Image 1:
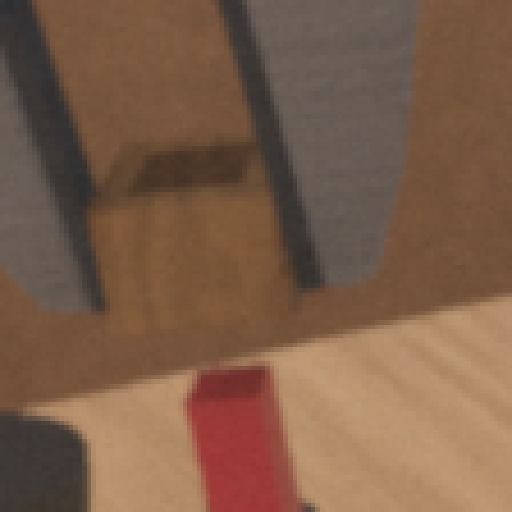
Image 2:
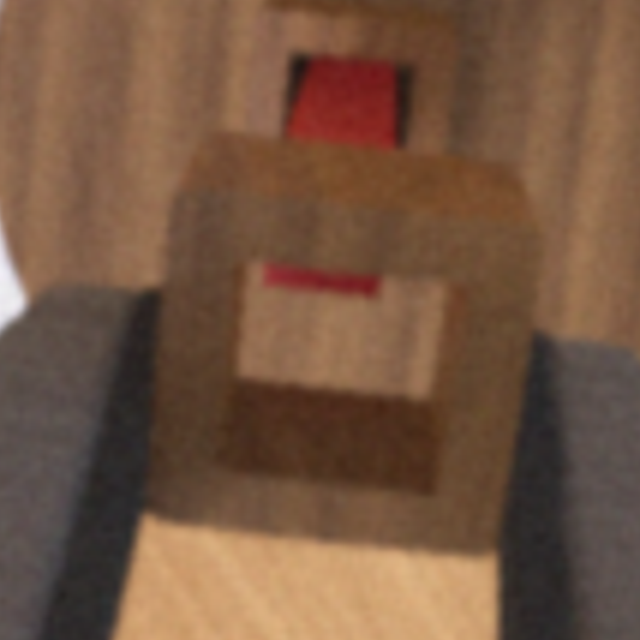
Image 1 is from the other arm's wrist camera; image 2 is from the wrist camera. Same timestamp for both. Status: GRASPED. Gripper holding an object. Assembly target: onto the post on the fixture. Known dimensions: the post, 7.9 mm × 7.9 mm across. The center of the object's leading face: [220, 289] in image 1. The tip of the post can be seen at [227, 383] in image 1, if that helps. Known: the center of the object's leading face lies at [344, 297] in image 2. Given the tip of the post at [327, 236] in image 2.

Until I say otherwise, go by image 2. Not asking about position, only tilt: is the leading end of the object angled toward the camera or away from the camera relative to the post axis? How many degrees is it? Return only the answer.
0 deg
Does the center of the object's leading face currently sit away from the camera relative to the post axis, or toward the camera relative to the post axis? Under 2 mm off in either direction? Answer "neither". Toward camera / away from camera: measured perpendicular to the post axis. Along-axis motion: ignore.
neither
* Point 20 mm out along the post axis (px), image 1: [187, 206]
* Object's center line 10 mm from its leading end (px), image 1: [201, 199]
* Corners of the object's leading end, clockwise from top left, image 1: [150, 261], [322, 243], [295, 320], [112, 338]
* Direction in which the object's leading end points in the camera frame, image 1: [0.16, 0.88, 0.44]
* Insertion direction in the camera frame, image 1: [0.17, 0.89, 0.43]
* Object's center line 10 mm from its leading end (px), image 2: [340, 358]
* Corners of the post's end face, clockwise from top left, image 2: [273, 171], [393, 185], [379, 299], [262, 285]
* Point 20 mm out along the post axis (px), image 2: [310, 338]
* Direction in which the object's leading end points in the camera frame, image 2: [0.06, -0.20, 0.98]
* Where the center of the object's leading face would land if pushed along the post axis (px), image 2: [350, 246]
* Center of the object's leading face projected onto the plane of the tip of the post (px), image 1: [241, 383]
